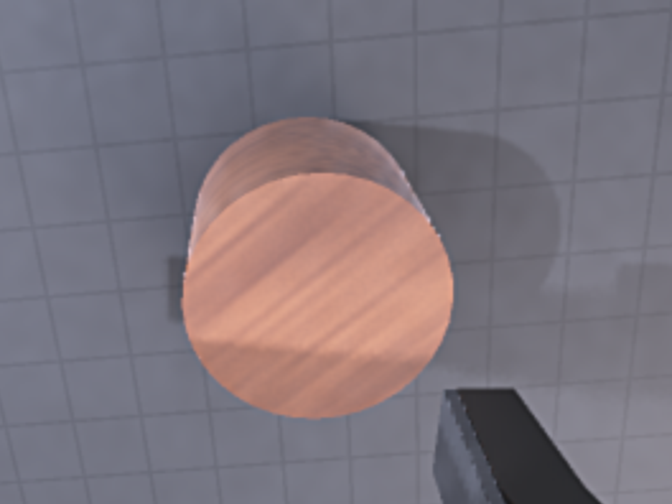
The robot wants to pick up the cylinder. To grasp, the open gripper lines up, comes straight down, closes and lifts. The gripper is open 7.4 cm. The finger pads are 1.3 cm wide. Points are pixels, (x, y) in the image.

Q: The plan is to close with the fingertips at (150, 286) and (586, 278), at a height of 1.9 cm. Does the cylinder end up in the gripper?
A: Yes
